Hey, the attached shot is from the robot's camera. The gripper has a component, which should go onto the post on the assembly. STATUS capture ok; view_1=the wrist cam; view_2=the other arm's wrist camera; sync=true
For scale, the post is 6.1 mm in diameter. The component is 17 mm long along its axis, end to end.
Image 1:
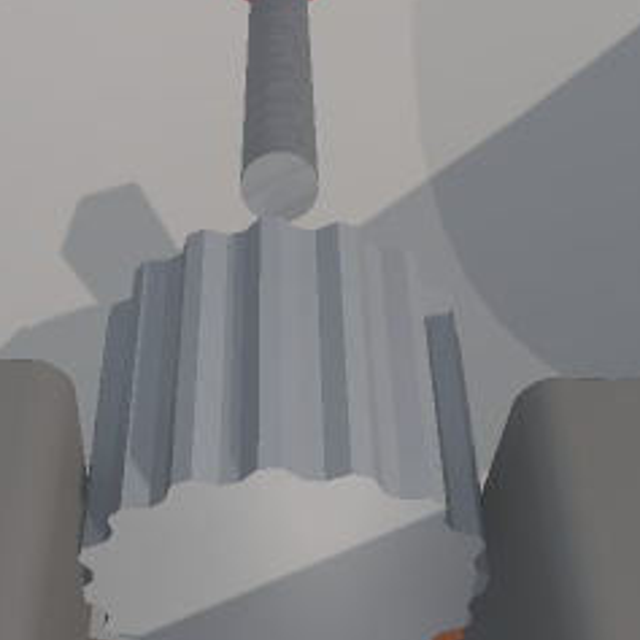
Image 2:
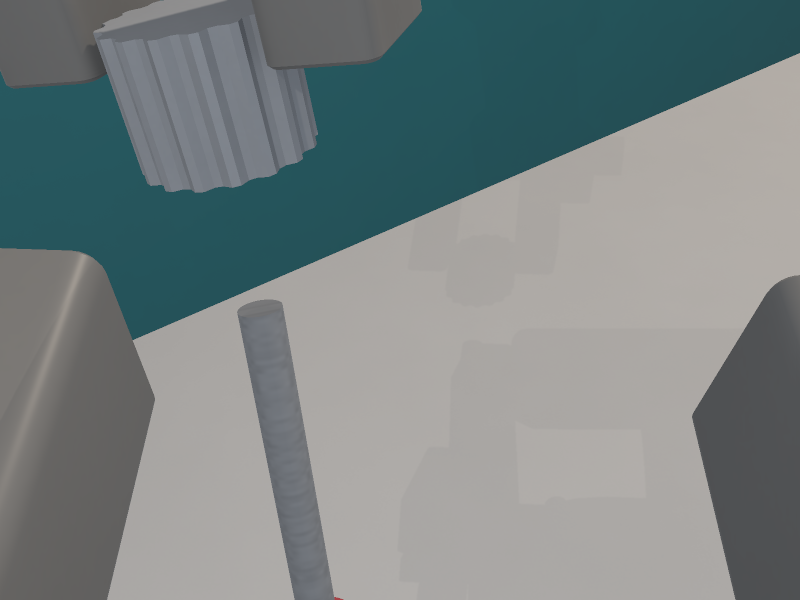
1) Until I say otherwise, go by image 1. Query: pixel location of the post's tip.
(279, 188)
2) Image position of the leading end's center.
(281, 349)
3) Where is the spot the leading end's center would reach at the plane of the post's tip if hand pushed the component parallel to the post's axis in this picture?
(280, 187)
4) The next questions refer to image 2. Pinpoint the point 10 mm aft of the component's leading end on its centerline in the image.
(209, 74)
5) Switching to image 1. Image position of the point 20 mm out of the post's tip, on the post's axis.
(280, 339)
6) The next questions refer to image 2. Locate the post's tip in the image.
(259, 308)
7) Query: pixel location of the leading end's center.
(231, 152)
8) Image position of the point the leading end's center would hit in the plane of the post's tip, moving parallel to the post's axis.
(260, 308)
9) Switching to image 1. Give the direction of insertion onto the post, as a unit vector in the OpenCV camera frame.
[0.02, -0.65, 0.76]
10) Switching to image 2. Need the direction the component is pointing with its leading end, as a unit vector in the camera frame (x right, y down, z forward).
[0.15, 0.83, 0.54]
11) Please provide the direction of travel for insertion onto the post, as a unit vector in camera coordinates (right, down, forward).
[0.11, 0.92, 0.37]
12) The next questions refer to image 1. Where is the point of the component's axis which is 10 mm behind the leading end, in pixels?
(282, 478)
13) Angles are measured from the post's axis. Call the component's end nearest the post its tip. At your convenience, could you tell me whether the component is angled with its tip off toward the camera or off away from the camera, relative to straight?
Toward
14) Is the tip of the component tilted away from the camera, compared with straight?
No
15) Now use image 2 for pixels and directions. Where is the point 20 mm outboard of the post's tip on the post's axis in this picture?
(232, 161)
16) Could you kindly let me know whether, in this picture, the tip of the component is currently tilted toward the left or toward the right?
The tip is tilted toward the right.
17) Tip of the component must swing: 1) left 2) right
1
